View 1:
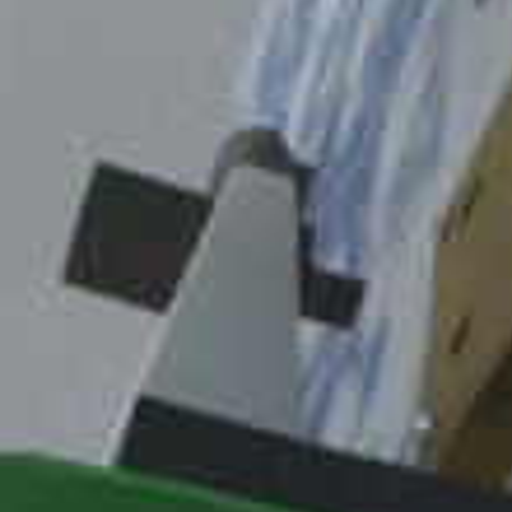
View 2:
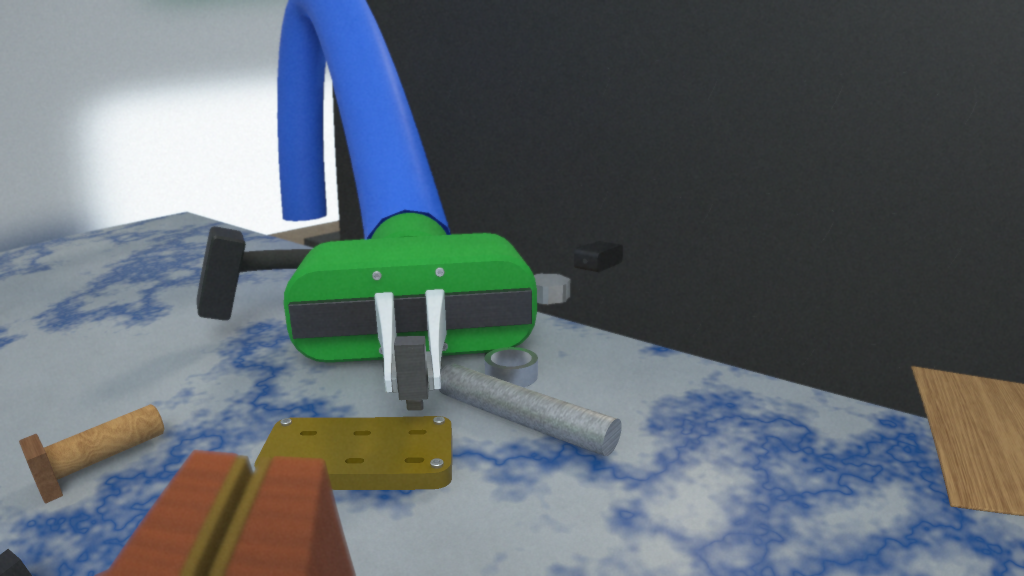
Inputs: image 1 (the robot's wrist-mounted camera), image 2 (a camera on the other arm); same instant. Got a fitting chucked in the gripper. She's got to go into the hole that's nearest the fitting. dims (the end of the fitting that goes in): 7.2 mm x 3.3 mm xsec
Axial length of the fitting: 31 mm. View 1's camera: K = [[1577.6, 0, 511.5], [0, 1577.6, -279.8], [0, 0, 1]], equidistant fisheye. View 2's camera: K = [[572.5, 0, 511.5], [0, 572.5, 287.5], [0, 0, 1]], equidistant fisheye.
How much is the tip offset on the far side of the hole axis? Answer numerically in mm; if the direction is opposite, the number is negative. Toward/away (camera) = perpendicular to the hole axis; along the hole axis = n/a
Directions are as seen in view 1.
0.1
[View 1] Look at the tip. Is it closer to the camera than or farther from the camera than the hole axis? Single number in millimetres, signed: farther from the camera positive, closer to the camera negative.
0.1
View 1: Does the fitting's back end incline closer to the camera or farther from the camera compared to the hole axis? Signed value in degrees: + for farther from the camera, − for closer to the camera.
0
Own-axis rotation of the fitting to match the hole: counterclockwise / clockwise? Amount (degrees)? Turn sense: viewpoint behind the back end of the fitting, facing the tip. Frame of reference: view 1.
0°
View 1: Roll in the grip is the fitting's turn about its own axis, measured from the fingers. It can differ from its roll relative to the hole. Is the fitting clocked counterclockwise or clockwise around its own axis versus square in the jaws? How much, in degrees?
Clockwise, 5°
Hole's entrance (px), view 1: (460, 336)
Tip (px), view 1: (357, 306)
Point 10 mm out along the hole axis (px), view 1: (373, 312)
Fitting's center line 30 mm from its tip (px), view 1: (90, 225)
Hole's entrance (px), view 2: (417, 432)
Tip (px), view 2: (415, 408)
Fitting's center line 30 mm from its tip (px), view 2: (409, 343)
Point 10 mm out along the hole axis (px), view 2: (415, 412)
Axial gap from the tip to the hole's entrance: 11.8 mm
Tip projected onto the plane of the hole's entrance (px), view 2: (417, 432)
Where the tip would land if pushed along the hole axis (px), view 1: (460, 334)
